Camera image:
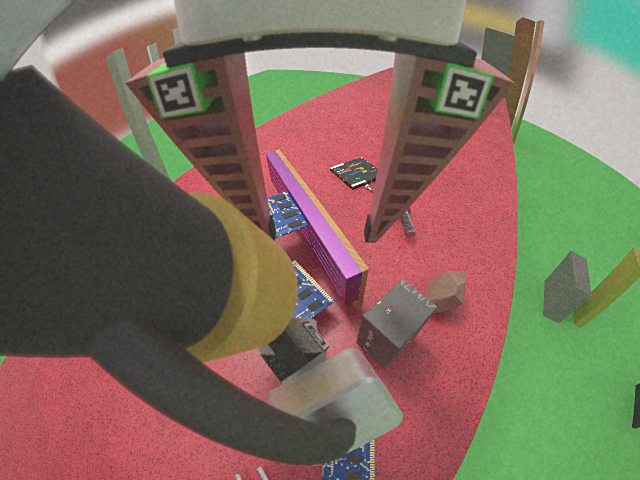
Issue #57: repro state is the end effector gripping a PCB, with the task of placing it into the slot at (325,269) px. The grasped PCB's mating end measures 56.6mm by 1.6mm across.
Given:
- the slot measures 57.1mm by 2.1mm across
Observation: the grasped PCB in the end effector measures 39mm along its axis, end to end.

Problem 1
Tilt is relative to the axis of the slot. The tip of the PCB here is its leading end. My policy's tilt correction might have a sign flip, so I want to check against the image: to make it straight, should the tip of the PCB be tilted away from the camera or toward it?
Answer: The tip should be tilted toward the camera.

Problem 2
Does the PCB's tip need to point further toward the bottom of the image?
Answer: Yes

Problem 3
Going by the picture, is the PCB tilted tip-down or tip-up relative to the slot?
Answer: tip-up

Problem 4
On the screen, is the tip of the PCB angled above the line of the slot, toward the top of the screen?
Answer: Yes

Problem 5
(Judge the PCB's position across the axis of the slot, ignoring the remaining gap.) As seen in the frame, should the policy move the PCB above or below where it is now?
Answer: Above

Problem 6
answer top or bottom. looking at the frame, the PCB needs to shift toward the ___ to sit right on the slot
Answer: top

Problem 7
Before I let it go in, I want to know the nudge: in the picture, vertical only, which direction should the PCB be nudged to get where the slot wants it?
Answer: Up

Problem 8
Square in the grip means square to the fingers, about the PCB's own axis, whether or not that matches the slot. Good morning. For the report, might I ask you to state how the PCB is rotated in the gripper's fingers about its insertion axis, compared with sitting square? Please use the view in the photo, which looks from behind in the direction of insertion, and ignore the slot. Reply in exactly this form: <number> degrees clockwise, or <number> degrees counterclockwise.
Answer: 13 degrees counterclockwise
